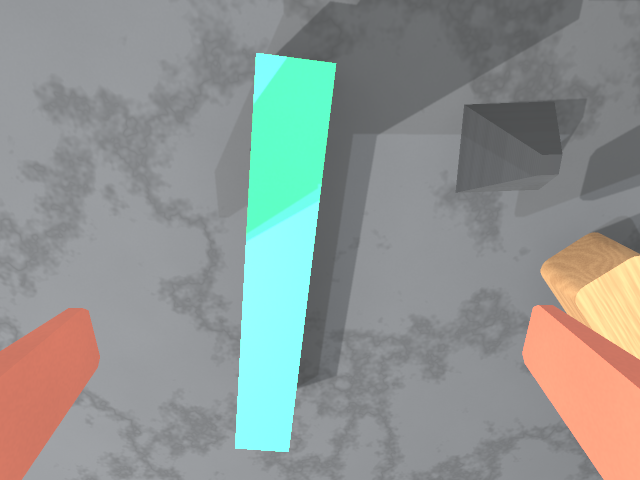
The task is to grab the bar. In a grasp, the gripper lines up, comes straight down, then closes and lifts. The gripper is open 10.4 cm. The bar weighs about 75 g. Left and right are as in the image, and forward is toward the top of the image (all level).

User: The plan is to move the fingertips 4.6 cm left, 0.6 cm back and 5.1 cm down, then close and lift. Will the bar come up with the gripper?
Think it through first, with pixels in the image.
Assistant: Open fingertips: (43, 266) and (330, 264)
Their height above the table: 0.8 cm
Way in: clear.
The fingers overlap it by 2.4 cm from their tips.
Width at the pads: 1.9 cm
Once gripped, the pads press on it head-on.
Weight: about 75 g
Center of mass: (279, 270), 0.2 cm horizontally from the middle of where it's gripped
The pads can hold that.
Answer: Yes

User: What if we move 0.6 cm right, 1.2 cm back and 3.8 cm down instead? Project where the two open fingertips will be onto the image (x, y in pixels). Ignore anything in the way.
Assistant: (179, 296) and (482, 294)

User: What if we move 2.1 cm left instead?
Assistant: (6, 335) and (442, 331)
